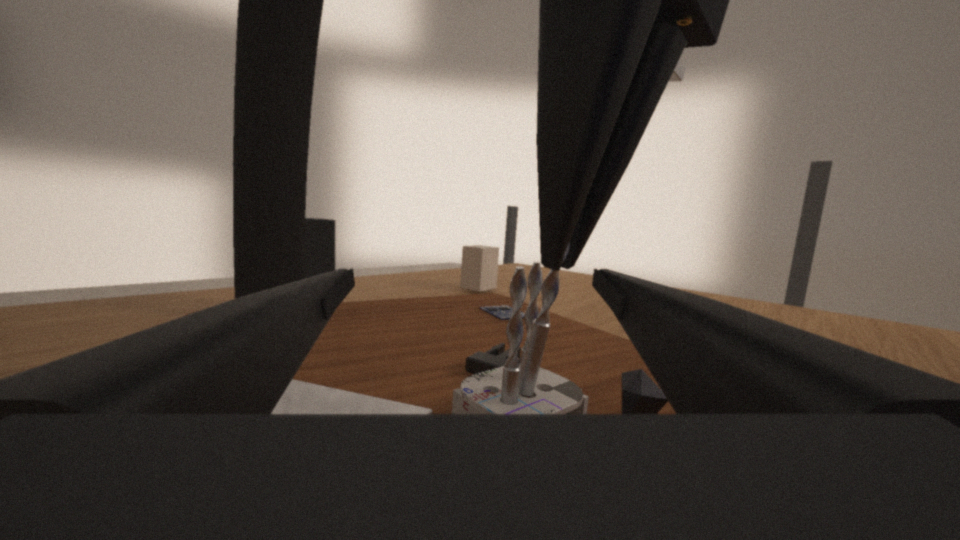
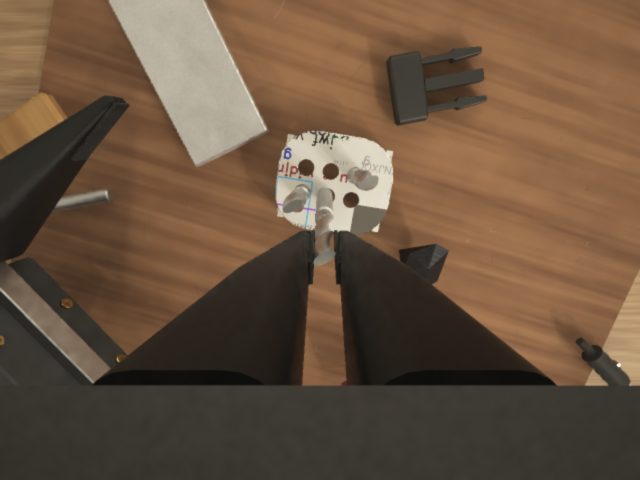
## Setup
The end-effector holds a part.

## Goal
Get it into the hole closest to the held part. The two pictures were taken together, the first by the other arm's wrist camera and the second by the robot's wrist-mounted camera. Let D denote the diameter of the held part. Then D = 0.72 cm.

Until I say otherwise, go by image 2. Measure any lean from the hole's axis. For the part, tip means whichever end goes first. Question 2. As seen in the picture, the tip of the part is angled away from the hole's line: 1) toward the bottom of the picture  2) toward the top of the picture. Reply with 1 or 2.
2
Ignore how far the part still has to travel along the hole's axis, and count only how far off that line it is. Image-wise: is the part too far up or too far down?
Too far up
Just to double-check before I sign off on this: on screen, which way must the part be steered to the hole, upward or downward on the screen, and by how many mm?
Downward, 1 mm
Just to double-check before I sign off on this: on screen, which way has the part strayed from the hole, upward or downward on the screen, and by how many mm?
Upward, 1 mm
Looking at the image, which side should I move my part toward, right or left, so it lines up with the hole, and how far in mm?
Right, 1 mm
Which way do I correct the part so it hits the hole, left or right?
right
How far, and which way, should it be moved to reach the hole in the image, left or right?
1 mm right
